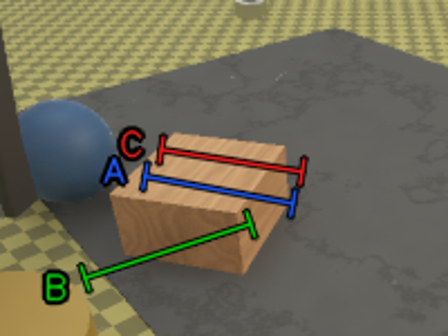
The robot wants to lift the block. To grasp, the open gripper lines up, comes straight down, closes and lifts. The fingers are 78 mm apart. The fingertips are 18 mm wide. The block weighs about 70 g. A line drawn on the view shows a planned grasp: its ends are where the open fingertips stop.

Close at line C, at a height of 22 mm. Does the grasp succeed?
Yes.
